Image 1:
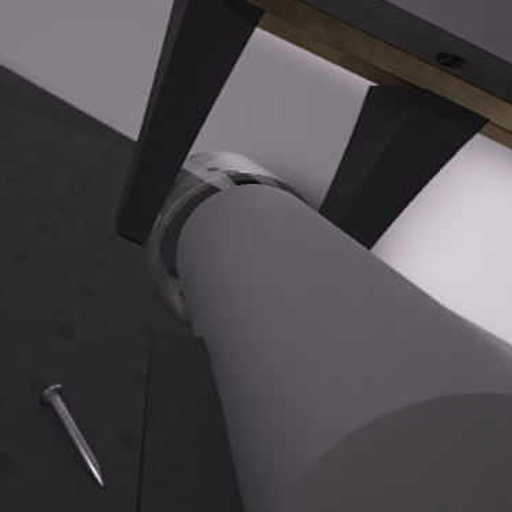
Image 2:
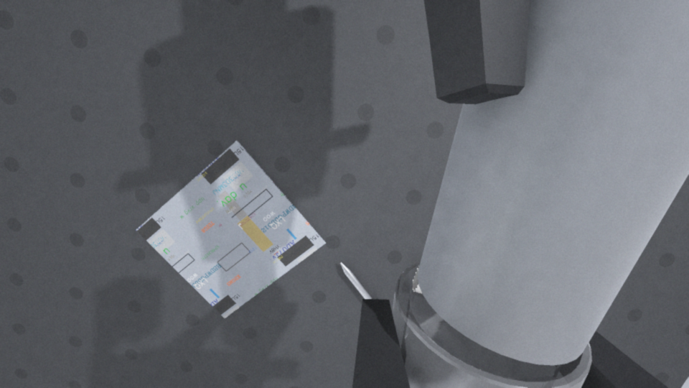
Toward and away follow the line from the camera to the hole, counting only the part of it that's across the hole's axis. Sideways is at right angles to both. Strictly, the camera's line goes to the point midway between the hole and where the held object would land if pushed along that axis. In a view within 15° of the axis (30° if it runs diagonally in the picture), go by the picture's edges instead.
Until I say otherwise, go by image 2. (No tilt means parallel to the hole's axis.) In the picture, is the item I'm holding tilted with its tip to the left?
Yes

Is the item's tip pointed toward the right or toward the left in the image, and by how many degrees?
Toward the left, 4.1°

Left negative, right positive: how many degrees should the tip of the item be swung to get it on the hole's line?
4.1°

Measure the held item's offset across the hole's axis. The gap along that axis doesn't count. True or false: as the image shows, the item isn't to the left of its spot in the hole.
True

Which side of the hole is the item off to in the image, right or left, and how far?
Right, 1.5 mm

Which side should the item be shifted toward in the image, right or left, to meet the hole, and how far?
Left, 1.5 mm

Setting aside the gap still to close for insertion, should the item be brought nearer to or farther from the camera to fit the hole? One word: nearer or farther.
farther
